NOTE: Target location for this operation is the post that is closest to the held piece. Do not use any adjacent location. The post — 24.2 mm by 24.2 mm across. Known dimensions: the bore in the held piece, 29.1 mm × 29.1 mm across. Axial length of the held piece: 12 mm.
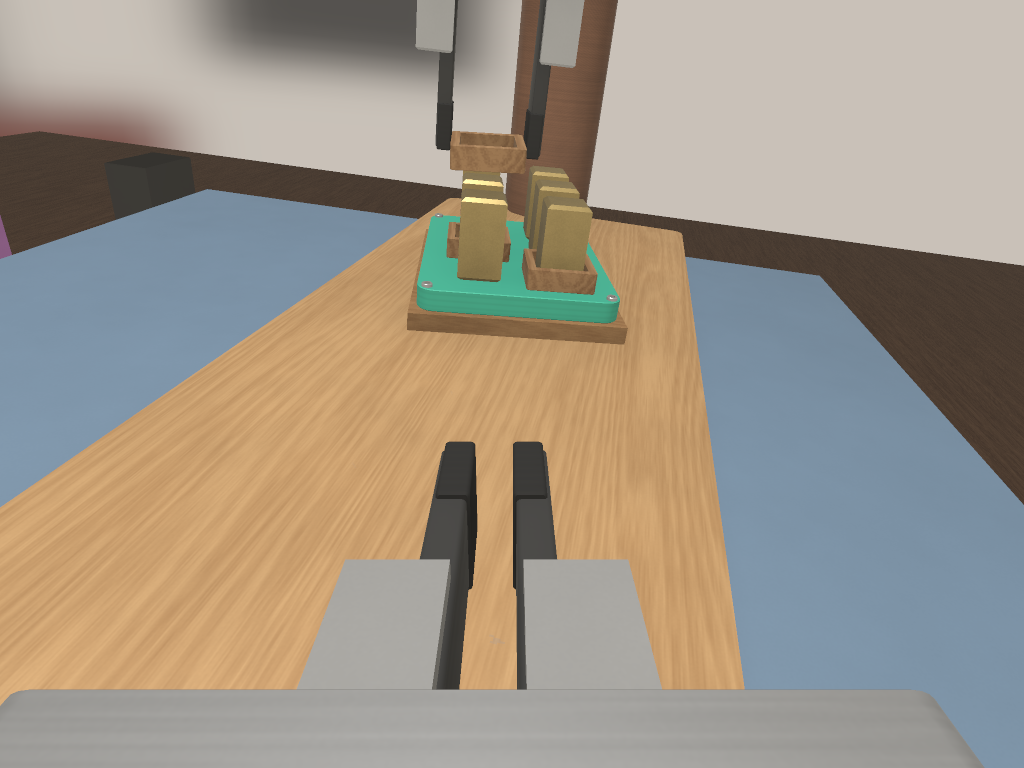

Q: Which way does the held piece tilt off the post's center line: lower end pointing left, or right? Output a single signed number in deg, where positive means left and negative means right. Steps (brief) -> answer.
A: Lower end at [487, 163]
10 mm back along its center line: [487, 143]
If it were straight, that would be at [488, 143]
The difference has a component of 0.7 px left
At about 1.91 px/mm, that's 0.7 / 1.91 = 0.4 mm
Its top leans asin(0.4 / 10) = 2° that way, so its lower end points right
Final answer: -2
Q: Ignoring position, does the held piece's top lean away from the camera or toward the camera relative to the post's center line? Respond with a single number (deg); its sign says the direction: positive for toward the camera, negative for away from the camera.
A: 3
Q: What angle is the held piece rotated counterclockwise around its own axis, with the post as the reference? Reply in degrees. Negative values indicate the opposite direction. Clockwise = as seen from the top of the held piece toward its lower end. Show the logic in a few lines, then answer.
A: Across its lower end, its midline runs from [450, 161] to [522, 165]
Matched to the post, that would run from [450, 161] to [522, 165]
So it's rolled about 0°
Final answer: 0
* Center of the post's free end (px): [484, 194]
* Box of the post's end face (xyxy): [465, 188, 504, 200]
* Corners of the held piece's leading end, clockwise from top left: [451, 153], [520, 157], [525, 174], [449, 170]
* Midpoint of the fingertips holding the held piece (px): [487, 150]
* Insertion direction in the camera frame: [-0.10, 0.87, 0.48]
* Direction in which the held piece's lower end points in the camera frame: [-0.07, 0.84, 0.53]
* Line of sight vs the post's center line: 78°
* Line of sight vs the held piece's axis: 77°
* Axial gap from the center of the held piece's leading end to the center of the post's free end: 14.8 mm
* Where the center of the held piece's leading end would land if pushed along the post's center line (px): [484, 191]
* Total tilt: 4°
